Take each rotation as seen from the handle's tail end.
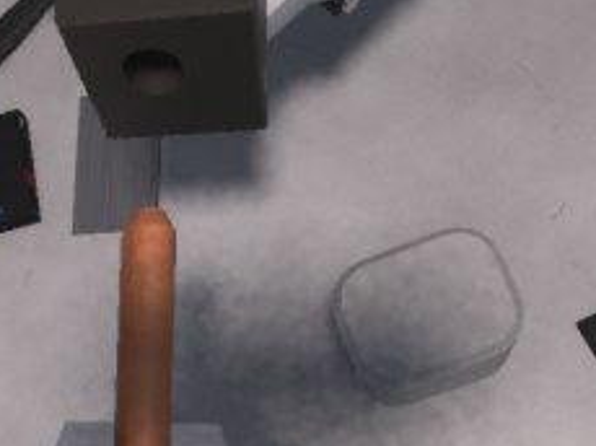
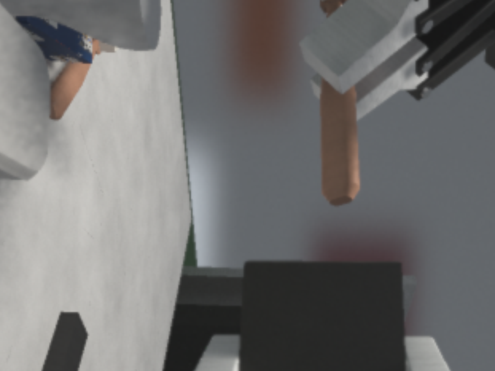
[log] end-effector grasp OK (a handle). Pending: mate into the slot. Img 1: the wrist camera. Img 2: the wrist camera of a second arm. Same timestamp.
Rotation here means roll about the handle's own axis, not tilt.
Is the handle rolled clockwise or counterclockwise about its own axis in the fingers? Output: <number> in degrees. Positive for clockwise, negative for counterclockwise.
19

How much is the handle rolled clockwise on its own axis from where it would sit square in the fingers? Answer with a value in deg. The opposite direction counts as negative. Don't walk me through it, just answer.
19

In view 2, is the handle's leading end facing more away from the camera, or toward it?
Toward
